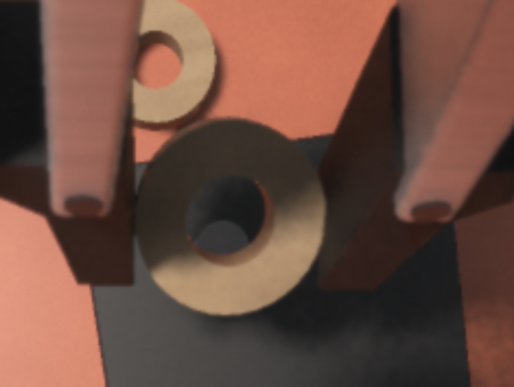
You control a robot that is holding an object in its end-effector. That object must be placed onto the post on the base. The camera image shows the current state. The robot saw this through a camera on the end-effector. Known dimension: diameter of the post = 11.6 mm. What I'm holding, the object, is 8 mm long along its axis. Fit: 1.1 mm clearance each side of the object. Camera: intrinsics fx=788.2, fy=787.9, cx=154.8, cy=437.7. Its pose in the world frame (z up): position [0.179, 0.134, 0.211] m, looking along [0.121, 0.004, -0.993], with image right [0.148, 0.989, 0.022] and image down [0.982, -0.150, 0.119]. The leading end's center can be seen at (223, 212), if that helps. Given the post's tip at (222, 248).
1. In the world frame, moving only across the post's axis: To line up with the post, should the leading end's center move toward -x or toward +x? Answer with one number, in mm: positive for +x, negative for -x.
+1.5
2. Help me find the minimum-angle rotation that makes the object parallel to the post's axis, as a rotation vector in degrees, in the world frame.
[-2, -18, 0]
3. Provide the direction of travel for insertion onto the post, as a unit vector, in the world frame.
[0.00, 0.00, -1.00]
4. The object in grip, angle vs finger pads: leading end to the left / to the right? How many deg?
left, 2°
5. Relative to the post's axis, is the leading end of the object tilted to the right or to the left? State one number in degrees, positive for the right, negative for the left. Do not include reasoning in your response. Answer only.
-1
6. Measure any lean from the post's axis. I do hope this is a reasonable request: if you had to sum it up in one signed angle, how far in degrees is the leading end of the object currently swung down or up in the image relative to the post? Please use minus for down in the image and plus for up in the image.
+18°
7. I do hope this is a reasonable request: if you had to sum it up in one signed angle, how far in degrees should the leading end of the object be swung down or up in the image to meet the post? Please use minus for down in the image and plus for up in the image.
-18°
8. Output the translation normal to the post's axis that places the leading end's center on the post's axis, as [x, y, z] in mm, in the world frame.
[1.5, 3.9, 0.0]
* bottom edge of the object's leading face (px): (219, 300)
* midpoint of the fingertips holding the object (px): (226, 227)
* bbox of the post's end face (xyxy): [195, 220, 249, 275]
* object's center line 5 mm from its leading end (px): (227, 218)
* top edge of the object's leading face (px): (228, 116)
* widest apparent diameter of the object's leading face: 186 px
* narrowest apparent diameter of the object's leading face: 176 px
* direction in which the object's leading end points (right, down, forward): [-0.04, -0.43, 0.90]
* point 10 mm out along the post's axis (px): (227, 242)
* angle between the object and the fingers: 34°
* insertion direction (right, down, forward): [-0.02, -0.12, 0.99]
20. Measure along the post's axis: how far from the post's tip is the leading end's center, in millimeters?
Can't tell exactly from nearly end-on: roughly 28 to 47 mm. A side view would settle it.
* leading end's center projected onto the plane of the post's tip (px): (203, 244)
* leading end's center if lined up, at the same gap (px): (248, 218)
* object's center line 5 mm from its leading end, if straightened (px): (227, 207)
